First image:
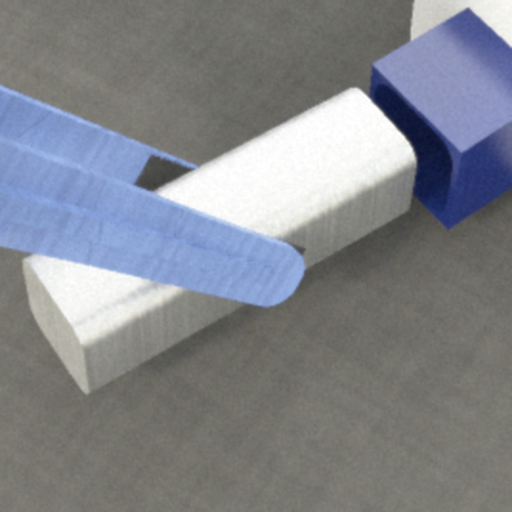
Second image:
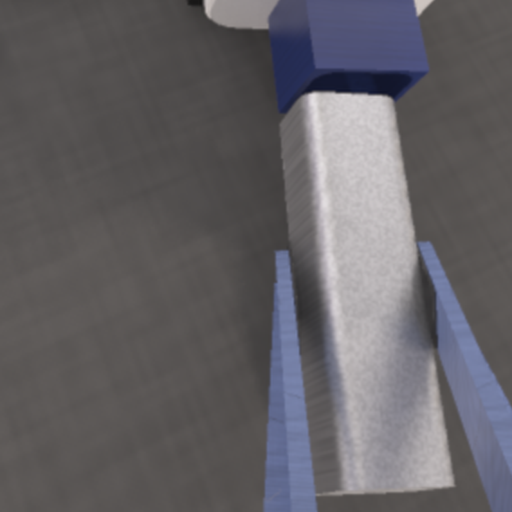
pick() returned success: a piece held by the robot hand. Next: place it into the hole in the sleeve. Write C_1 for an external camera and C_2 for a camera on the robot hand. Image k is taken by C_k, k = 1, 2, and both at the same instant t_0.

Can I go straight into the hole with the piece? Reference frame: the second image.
Not yet. Tilt the piece's tail end 3° to the far side, pivoting on its tip. Move the piece 3.8 mm right. Then slide it straight in.
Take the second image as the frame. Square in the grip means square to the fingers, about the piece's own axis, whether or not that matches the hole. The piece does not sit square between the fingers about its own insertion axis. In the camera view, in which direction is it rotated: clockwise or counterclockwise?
Clockwise
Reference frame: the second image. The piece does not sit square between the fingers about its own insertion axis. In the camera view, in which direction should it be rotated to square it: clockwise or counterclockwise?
Counterclockwise
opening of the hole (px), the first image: (410, 148)
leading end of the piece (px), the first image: (379, 149)
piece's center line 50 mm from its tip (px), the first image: (139, 280)
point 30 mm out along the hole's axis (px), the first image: (276, 232)
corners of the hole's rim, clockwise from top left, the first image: (376, 73), (455, 152), (443, 220), (369, 144)
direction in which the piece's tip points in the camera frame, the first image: [0.82, -0.41, 0.40]
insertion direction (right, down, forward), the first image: [0.79, -0.46, 0.40]
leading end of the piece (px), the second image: (335, 114)
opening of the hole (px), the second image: (351, 93)
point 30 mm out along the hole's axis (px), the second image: (375, 241)
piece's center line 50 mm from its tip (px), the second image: (368, 384)
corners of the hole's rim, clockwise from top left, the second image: (319, 71), (420, 73), (378, 112), (286, 110)
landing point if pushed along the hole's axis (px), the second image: (332, 94)
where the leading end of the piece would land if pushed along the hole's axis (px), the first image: (397, 138)
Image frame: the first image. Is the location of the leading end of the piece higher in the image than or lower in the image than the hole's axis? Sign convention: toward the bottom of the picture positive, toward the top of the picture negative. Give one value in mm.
-2.7
